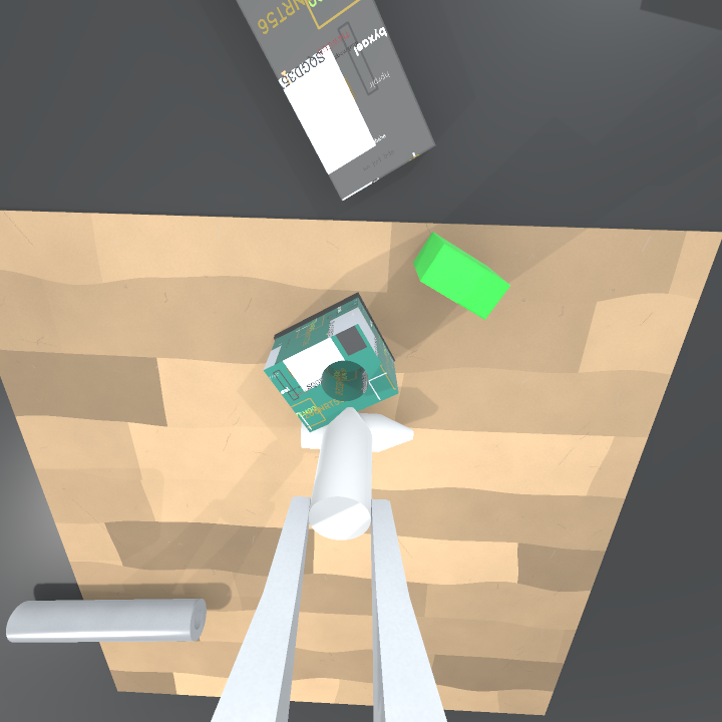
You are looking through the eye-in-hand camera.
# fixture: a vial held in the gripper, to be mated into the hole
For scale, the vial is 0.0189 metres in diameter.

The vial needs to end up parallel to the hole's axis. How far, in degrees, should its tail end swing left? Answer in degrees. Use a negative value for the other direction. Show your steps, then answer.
Leading end at (350, 411)
50 mm back along its center line: (340, 505)
If it were straight, that would be at (347, 506)
The difference has a component of 6.6 px left
At about 3.21 px/mm, that's 6.6 / 3.21 = 2.1 mm
Its tail end leans asin(2.1 / 50) = 2° that way, so its leading end points right
Final answer: -2
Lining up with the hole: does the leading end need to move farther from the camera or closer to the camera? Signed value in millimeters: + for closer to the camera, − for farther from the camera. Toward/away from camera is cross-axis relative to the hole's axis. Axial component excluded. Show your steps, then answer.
Leading end at (350, 411), hole at (344, 381)
Gap along the axis ≈ 6.6 mm
Pushed straight in, it lands at (350, 402)
Its miss has a component of 20.9 px farther from the camera
Scale that way ≈ 1.97 px/mm
Offset = 20.9 / 1.97 = 10.6 mm
Final answer: 10.6
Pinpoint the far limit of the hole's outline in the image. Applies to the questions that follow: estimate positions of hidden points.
(344, 401)
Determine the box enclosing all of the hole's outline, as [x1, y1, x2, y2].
[321, 360, 368, 401]
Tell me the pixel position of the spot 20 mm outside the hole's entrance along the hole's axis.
(343, 409)
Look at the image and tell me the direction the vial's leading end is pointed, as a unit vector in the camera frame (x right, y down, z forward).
[0.04, -0.48, 0.88]
